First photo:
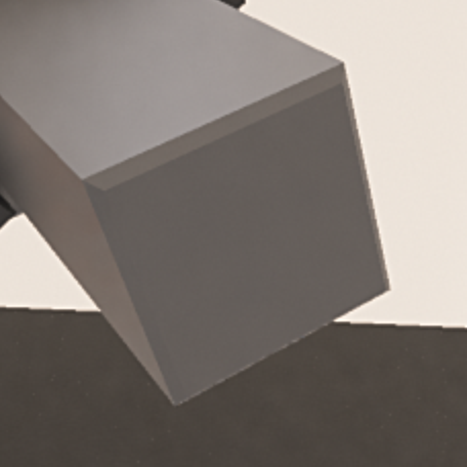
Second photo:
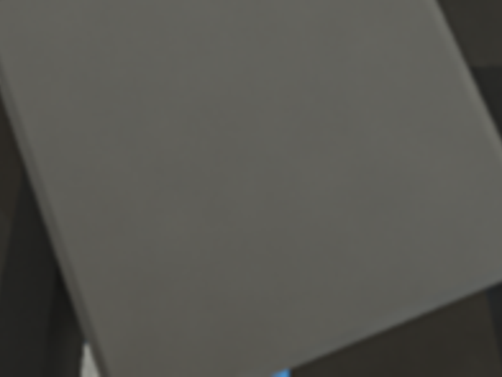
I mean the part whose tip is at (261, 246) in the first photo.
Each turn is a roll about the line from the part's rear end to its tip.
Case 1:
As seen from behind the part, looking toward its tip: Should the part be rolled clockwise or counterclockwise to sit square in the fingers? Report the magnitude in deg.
clockwise, 20°

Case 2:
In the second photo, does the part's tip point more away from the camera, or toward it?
away

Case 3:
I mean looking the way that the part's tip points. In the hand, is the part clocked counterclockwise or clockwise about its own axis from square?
counterclockwise

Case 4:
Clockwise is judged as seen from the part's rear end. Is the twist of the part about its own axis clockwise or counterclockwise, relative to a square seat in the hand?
counterclockwise

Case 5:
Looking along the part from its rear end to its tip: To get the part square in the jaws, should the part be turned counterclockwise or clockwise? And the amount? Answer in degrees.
clockwise, 20°
